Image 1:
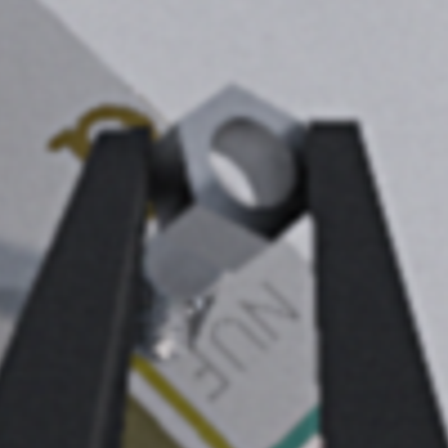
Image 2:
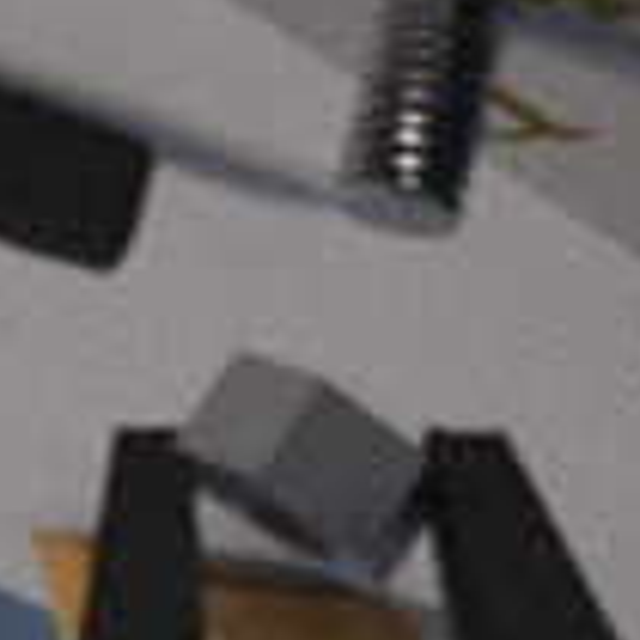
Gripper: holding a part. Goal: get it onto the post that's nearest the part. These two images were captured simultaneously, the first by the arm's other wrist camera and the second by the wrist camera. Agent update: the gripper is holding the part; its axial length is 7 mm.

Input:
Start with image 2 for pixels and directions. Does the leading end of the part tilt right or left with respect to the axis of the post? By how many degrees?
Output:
Right, 18 degrees
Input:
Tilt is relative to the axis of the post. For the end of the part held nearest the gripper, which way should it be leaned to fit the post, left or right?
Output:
right
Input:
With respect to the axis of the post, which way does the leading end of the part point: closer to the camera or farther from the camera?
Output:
Farther
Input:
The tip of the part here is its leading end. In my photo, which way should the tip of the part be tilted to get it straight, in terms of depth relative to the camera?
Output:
Toward the camera
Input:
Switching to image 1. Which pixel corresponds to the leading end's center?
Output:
x=212, y=194
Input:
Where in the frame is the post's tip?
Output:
x=185, y=259
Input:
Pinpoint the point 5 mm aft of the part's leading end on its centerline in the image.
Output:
x=241, y=170
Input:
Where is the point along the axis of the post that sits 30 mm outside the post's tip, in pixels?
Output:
x=254, y=86
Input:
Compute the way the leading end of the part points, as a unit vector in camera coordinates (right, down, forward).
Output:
[-0.53, 0.50, 0.69]
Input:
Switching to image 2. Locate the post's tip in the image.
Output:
x=394, y=216
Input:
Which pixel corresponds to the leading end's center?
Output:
x=341, y=423
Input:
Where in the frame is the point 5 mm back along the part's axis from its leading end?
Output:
x=293, y=495
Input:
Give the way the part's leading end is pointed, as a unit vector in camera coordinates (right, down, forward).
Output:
[0.55, -0.81, 0.17]
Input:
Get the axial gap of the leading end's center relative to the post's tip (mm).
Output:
13 mm
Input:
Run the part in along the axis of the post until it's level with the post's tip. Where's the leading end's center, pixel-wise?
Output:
x=394, y=215
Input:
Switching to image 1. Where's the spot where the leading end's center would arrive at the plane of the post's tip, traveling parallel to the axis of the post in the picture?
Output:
x=185, y=260
